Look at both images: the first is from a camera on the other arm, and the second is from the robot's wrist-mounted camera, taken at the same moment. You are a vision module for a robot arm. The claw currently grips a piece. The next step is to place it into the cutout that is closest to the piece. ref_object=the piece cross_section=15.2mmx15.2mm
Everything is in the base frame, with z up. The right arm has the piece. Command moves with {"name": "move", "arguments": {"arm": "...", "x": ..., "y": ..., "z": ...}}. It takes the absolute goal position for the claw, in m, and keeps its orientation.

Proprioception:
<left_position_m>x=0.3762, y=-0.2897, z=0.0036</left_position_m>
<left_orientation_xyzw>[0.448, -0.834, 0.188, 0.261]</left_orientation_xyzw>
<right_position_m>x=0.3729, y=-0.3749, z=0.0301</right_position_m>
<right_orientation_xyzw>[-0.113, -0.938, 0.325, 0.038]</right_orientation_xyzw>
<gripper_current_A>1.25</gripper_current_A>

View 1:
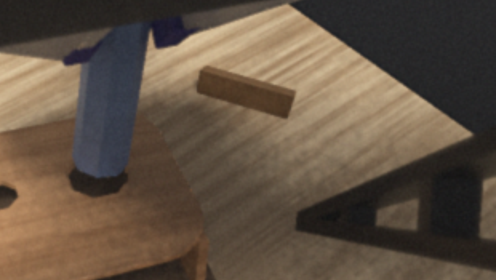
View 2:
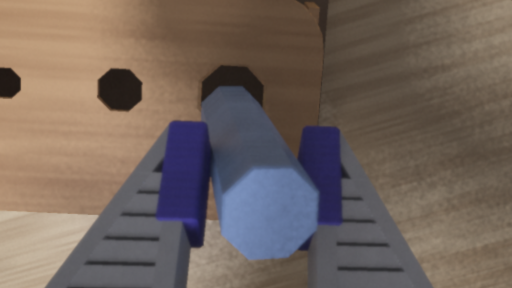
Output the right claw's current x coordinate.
0.3729
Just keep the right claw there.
{"name": "move", "arguments": {"arm": "right", "x": 0.3729, "y": -0.3749, "z": 0.0301}}
